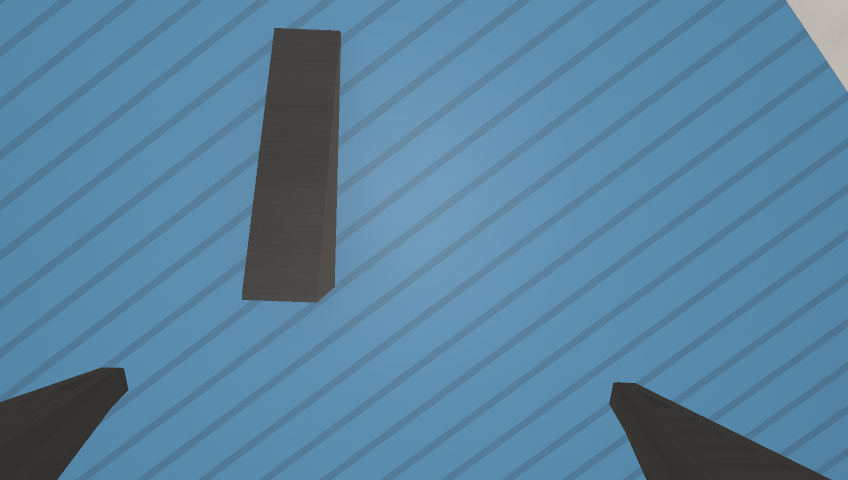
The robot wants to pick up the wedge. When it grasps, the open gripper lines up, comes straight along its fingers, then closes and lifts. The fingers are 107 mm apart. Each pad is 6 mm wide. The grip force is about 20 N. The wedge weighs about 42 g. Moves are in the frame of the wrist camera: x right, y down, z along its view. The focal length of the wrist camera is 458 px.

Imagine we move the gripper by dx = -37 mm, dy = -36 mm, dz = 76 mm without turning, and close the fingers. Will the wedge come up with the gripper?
Yes

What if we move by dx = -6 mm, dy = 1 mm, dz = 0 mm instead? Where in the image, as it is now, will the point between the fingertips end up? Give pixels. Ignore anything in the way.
(344, 391)

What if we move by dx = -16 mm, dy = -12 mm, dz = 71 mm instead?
(349, 293)

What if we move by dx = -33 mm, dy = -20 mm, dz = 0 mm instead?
(221, 294)

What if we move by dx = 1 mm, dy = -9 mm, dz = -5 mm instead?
(372, 351)
